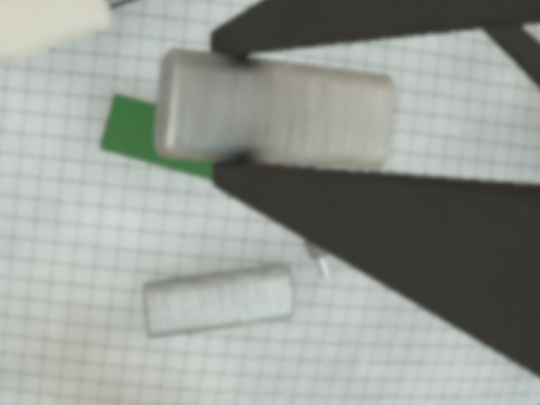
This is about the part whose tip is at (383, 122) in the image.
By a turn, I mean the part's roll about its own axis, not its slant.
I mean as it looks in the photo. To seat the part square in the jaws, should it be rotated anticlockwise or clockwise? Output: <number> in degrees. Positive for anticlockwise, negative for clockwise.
5.1
